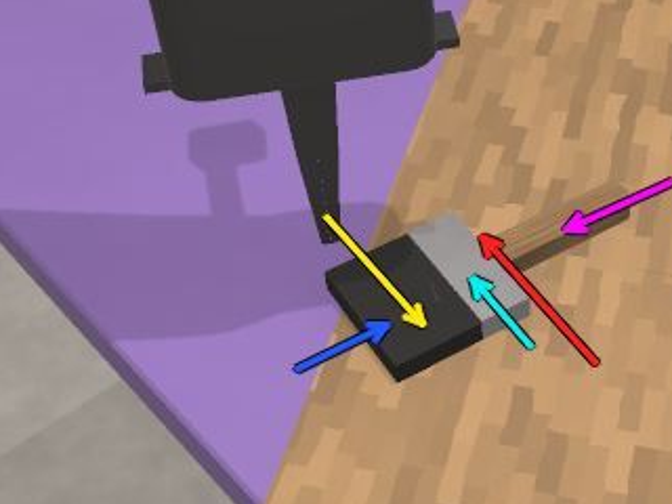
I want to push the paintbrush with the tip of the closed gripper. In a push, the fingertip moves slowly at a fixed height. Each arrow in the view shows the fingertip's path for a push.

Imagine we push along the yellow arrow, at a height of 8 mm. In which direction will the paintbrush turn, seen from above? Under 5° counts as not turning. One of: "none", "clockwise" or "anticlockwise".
anticlockwise
